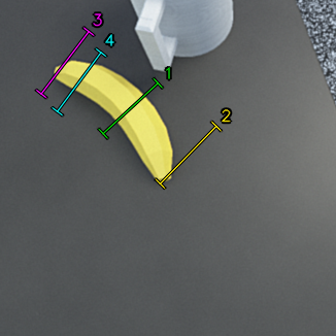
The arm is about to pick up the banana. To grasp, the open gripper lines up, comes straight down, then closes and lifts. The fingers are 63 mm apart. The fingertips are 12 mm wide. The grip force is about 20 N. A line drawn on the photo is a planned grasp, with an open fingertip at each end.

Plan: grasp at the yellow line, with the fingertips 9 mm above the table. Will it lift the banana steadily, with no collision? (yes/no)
no
